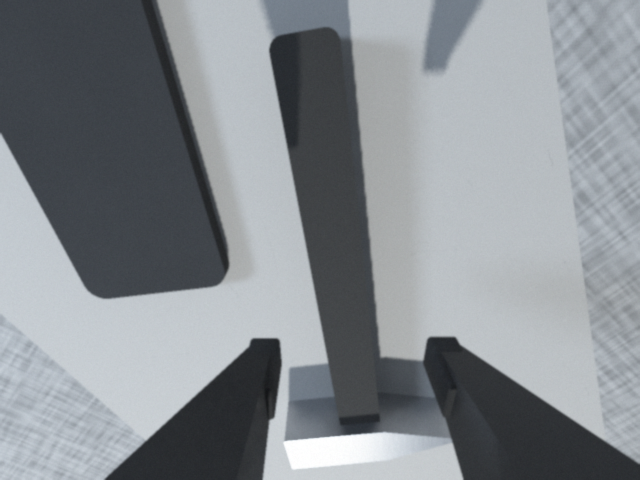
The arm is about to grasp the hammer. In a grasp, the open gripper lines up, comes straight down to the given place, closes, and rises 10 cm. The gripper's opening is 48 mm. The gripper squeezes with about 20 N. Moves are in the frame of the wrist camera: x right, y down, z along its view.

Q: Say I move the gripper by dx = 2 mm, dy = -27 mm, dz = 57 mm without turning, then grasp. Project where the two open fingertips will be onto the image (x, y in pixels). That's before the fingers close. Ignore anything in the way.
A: (298, 261) and (391, 260)

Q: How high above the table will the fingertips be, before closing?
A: 10 mm

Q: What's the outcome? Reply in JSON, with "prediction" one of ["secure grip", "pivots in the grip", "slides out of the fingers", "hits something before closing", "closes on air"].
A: {"prediction": "pivots in the grip"}
